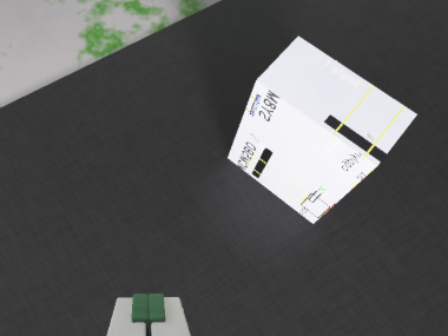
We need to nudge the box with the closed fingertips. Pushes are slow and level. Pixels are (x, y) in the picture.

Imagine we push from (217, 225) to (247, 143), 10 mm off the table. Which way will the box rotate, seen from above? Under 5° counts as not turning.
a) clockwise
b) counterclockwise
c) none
a

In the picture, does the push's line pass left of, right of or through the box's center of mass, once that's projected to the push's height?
Left of it
